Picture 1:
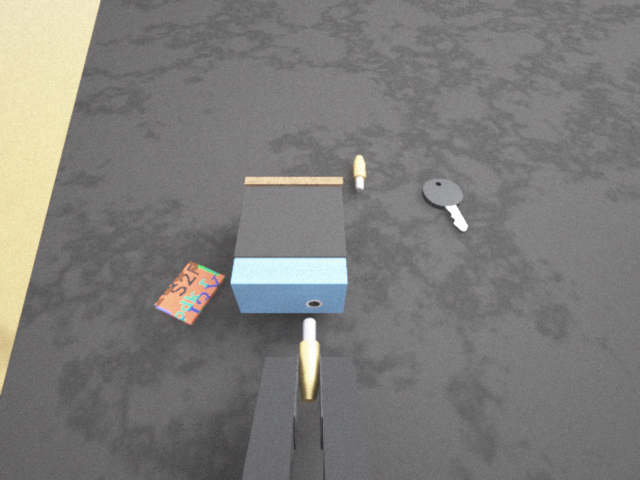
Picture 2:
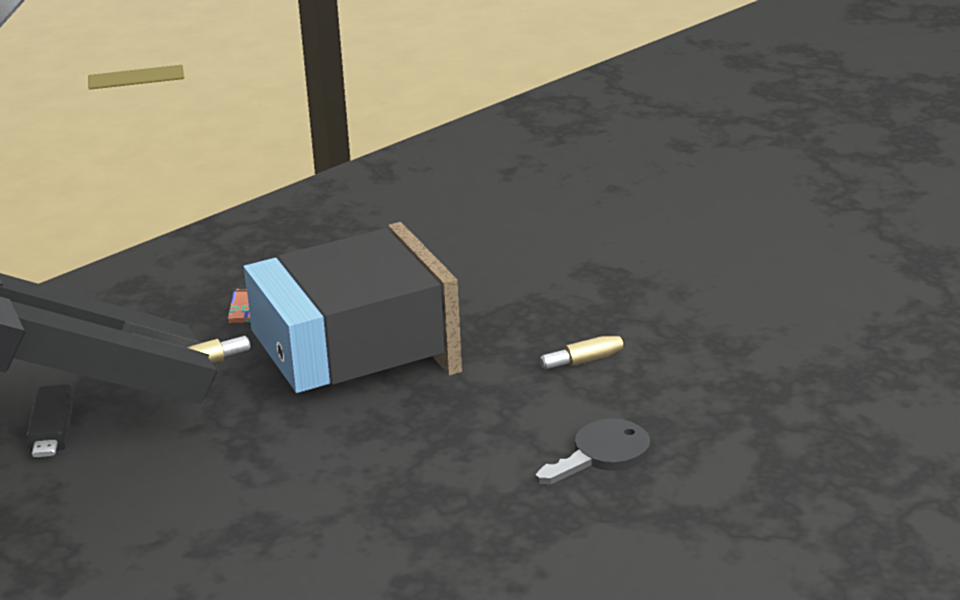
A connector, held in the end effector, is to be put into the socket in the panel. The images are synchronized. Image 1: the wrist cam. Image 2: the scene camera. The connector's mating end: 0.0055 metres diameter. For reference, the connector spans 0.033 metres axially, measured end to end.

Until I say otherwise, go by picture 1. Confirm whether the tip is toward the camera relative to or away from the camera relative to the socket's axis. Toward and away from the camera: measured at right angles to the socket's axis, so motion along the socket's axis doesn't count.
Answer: toward
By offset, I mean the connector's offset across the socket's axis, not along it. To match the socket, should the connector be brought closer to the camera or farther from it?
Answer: Farther
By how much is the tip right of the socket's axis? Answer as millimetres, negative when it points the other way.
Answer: -2
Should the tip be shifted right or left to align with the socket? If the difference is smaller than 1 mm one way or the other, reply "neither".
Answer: right
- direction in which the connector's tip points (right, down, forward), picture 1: [0.00, -0.78, 0.63]
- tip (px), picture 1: (309, 320)
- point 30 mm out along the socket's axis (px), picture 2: (203, 373)
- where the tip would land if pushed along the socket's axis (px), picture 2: (276, 334)
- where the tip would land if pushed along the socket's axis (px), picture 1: (309, 297)
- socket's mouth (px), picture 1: (314, 303)
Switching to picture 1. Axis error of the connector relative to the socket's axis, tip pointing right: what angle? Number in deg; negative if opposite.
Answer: 0.0
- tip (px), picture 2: (248, 342)
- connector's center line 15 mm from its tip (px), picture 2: (209, 353)
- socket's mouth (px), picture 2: (280, 351)
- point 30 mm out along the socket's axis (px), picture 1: (314, 367)
